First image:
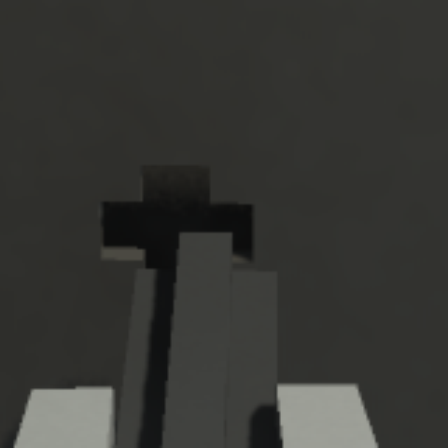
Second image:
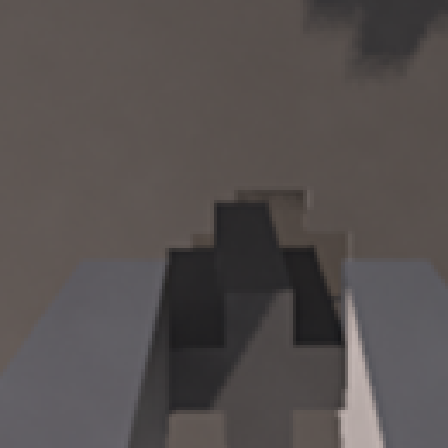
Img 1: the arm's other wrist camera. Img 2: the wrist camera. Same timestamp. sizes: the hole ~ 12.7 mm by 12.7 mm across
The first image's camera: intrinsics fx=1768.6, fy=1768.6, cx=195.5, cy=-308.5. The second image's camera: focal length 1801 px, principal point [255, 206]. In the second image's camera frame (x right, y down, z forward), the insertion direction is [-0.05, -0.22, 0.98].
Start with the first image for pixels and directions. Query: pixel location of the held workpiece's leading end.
[206, 292]

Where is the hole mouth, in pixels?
[176, 231]

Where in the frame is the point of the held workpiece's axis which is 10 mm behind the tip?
[201, 375]

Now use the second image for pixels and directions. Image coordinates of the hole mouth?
[271, 267]

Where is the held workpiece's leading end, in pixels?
[240, 272]

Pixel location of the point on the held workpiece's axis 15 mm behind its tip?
[250, 327]

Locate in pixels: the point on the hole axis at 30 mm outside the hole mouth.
[300, 384]

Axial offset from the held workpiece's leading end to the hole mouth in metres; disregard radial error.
0.006 m

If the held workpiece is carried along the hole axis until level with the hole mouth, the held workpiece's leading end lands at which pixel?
[237, 253]

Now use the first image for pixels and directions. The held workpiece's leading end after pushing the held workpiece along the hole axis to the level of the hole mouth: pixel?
[209, 245]

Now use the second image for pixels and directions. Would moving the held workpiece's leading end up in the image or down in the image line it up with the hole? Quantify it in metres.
0.001 m down

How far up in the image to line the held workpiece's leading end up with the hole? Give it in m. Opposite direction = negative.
-0.001

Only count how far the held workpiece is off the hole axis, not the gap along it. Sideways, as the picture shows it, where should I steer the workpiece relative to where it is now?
Further right

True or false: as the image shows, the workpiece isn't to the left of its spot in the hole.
False

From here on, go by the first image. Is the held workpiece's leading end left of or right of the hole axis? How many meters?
0.003 m right

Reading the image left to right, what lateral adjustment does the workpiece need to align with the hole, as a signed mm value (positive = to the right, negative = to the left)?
-3 mm
